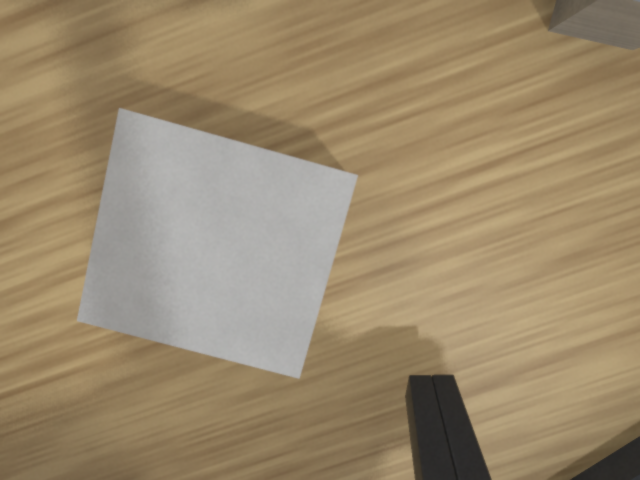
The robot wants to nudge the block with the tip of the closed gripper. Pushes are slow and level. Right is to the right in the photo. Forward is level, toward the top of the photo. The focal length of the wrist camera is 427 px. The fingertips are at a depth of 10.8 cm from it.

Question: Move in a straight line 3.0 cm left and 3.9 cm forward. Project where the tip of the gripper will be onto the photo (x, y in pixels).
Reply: [310, 232]

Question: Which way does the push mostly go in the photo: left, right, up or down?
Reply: up

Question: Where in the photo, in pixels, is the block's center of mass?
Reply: [228, 239]

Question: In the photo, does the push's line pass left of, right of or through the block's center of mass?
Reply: Right of it

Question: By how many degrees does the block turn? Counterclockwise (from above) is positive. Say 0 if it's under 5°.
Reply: 11

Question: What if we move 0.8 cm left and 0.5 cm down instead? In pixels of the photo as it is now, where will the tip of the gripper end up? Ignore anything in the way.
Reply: [392, 376]

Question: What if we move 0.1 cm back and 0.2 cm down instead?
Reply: [426, 384]
